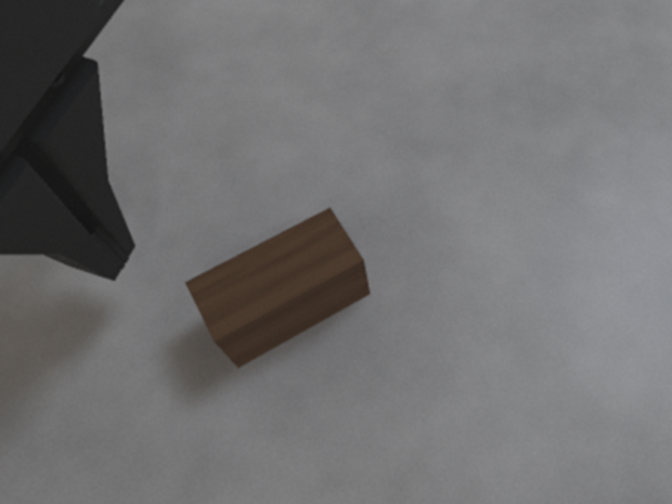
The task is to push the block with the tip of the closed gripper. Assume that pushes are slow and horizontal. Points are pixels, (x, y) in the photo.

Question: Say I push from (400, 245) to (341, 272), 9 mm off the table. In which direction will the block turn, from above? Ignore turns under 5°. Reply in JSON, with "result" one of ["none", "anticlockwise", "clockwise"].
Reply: {"result": "none"}

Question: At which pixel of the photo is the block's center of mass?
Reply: (283, 288)

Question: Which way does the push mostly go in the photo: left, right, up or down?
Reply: left
